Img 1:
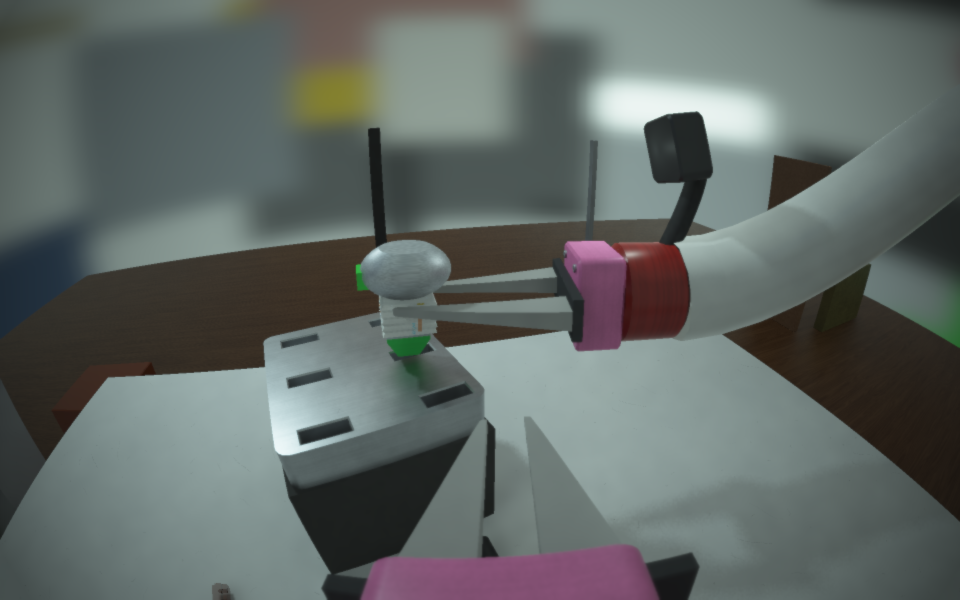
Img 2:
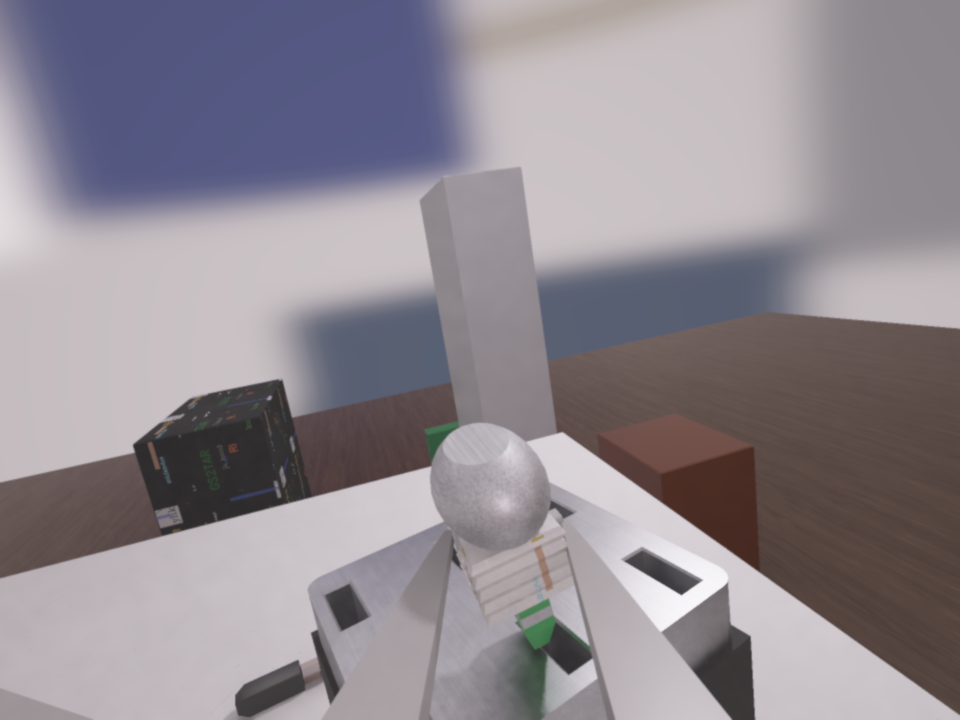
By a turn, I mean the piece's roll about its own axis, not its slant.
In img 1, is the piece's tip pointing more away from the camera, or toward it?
away

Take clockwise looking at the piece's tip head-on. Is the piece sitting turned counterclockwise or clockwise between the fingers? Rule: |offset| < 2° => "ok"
clockwise

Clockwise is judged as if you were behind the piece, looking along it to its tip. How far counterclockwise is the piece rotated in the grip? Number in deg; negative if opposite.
19

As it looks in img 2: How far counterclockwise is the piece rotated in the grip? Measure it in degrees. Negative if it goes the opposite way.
19
